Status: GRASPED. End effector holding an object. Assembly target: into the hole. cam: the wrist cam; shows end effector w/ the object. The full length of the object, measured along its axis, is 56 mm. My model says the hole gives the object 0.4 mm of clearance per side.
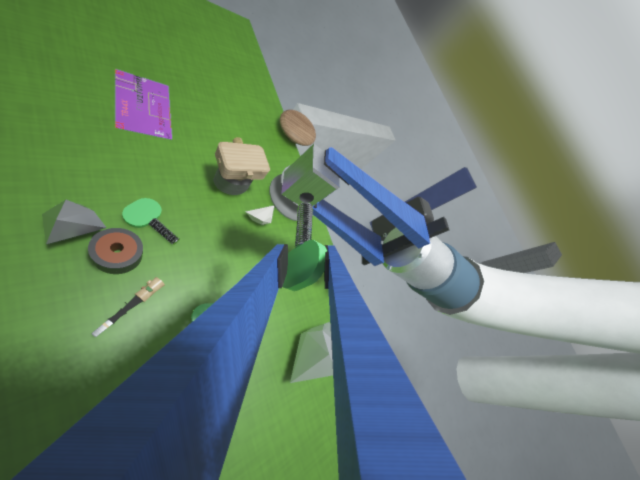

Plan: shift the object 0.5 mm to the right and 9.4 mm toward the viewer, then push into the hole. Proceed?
Not yet. That move goes the wrong way. Shift the object 0.5 mm to the right and 9.4 mm away from the viewer. Then slide it straight in.
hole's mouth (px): [306, 197]
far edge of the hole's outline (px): [306, 202]
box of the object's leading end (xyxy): [298, 202, 312, 211]
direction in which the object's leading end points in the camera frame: [0.02, -0.84, 0.54]
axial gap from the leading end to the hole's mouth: 17.3 mm
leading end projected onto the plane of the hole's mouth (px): [306, 188]
